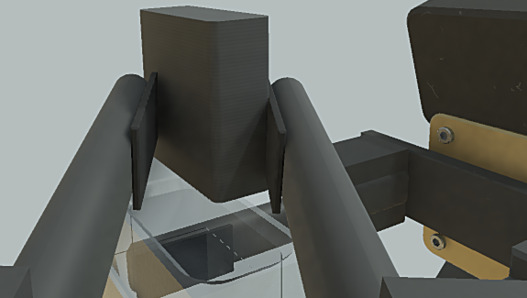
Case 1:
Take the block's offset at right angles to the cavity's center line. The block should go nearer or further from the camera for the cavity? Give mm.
Nearer, 2 mm.

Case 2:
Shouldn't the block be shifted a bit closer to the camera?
Yes

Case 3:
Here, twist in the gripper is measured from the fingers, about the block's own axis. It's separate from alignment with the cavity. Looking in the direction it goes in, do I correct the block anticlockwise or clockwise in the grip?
clockwise

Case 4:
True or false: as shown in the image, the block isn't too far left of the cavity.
True

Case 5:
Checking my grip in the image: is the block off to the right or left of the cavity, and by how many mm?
Right, 1 mm
